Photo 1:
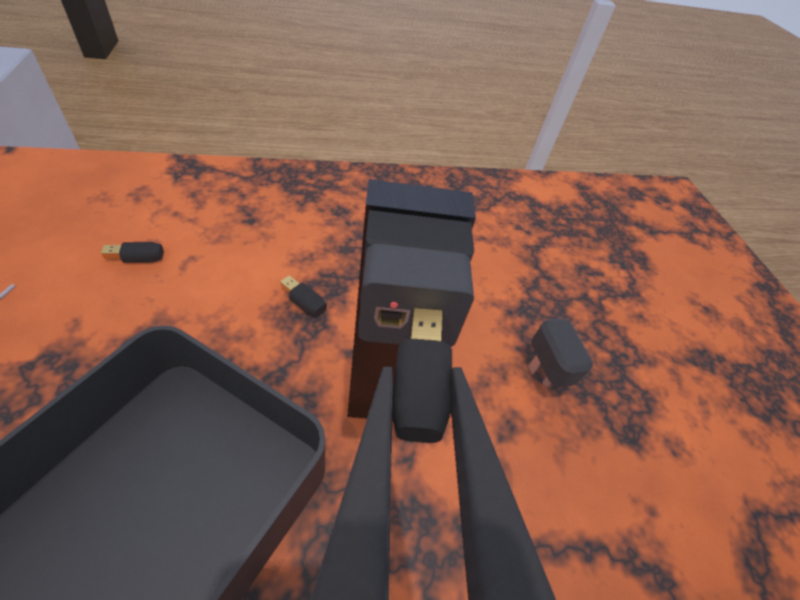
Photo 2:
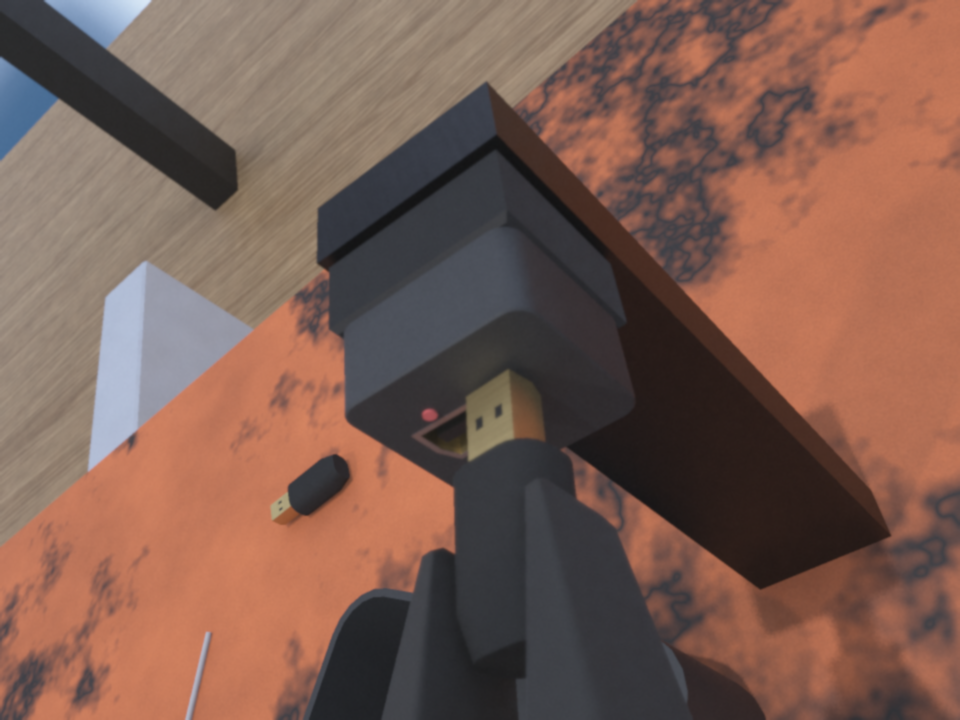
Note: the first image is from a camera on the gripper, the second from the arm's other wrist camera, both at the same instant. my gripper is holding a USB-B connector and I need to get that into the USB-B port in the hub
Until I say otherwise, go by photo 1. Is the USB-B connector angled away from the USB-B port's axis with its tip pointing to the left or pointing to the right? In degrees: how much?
Right, 4°
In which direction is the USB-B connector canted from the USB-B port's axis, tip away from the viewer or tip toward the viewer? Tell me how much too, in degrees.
Away, 1°
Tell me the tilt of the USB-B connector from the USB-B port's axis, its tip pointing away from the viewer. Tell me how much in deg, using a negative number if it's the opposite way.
1
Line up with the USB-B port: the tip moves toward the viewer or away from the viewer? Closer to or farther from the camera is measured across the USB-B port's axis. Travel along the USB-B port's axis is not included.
Away
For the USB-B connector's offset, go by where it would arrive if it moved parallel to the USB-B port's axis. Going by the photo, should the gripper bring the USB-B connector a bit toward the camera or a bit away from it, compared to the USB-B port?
A bit away from the camera, 1.7 mm.
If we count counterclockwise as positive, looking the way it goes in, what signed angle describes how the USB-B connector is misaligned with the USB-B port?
8°
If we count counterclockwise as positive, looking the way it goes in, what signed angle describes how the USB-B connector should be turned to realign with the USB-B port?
-8°
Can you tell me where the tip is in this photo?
(427, 316)
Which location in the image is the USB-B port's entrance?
(391, 318)
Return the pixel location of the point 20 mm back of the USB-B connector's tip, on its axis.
(423, 375)
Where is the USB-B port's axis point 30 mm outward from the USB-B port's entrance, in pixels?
(386, 411)
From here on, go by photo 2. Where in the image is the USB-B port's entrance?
(460, 434)
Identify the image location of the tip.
(506, 392)
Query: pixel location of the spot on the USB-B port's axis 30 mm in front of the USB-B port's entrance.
(482, 634)
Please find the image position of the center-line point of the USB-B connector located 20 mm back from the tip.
(516, 525)
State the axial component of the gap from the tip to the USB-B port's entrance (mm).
0.5 mm
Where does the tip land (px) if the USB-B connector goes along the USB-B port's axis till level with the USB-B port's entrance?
(506, 389)
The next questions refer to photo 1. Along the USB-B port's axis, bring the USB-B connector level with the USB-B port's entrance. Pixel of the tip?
(427, 315)
